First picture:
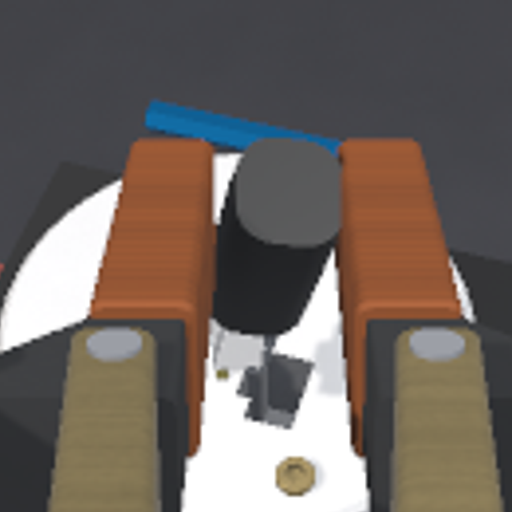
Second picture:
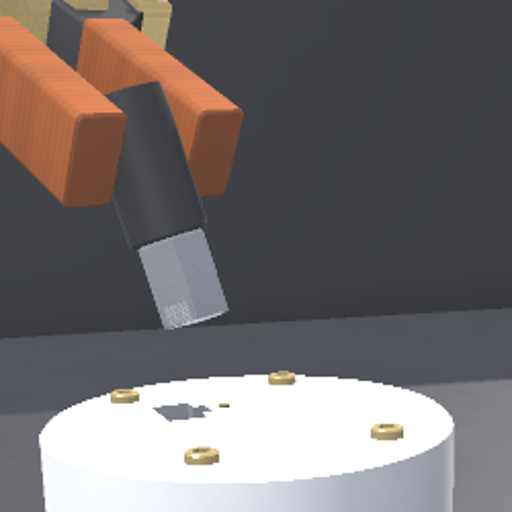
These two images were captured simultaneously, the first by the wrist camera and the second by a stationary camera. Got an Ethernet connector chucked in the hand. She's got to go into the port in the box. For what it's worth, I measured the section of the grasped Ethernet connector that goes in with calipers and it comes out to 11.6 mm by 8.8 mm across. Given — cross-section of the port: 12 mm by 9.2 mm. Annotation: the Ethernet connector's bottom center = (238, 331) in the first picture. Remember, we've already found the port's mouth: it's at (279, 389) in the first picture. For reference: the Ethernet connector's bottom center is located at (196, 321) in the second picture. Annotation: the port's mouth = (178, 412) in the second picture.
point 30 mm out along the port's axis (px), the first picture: (280, 255)
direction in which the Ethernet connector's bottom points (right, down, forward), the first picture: [-0.16, 0.44, 0.89]
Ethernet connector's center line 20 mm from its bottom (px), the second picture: (160, 210)
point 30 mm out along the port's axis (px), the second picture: (169, 239)
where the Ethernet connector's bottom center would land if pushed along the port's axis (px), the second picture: (200, 405)
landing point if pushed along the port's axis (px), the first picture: (240, 396)
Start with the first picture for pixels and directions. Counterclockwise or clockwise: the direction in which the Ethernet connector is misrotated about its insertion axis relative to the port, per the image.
counterclockwise
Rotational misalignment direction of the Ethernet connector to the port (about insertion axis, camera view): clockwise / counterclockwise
counterclockwise
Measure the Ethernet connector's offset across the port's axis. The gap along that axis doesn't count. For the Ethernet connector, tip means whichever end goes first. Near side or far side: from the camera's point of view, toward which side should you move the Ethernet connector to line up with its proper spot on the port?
Far side
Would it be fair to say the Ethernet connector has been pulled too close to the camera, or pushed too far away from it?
pulled
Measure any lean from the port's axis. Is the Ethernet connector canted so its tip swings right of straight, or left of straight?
Left
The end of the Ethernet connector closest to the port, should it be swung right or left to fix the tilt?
It should be swung right.
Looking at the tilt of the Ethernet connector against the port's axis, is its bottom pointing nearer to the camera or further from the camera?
further
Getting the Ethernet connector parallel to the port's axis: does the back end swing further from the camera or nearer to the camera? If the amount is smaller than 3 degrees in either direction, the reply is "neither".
further
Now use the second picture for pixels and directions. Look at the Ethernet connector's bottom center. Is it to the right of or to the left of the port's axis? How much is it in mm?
3.9 mm right
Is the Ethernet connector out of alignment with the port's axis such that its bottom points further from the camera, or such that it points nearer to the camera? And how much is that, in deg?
6.4 degrees nearer
